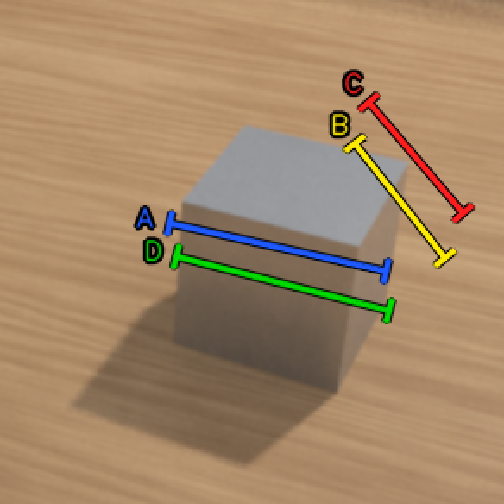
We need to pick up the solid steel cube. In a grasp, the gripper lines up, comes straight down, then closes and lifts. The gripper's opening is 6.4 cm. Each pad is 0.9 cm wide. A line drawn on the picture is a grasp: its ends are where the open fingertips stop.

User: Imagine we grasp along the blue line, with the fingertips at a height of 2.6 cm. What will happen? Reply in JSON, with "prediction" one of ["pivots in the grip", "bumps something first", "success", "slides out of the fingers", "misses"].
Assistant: {"prediction": "success"}
